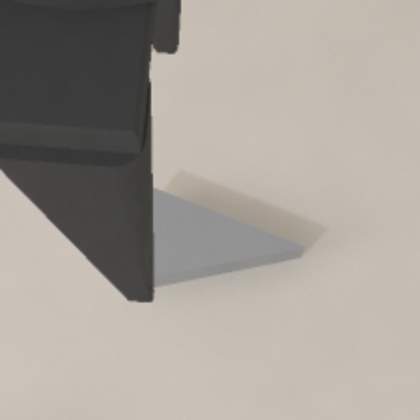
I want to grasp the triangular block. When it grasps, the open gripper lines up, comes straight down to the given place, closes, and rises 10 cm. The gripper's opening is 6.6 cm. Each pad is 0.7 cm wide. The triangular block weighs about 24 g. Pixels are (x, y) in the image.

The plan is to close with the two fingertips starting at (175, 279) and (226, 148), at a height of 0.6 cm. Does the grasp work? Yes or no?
No
